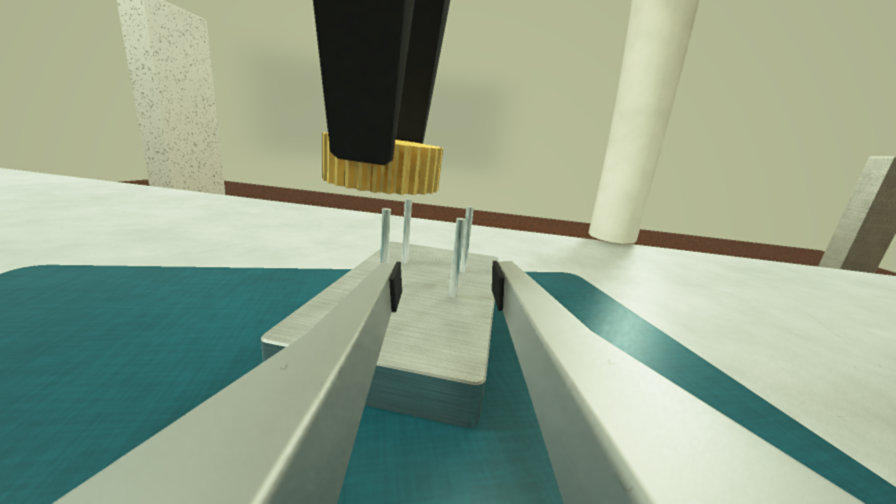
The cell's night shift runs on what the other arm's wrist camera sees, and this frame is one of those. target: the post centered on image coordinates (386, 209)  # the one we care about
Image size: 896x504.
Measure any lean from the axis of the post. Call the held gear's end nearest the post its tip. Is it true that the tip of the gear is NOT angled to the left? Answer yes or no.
no
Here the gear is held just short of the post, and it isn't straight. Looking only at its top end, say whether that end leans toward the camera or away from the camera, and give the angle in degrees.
Toward the camera, 2°
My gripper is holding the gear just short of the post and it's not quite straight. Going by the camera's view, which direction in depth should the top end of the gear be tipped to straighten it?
Away from the camera
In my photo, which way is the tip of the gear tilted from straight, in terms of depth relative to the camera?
Away from the camera
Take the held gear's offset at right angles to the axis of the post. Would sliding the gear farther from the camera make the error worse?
No
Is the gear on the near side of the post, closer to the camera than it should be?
Yes
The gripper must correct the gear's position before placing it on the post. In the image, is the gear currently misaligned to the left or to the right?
To the left
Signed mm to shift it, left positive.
-2 mm
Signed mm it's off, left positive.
2 mm
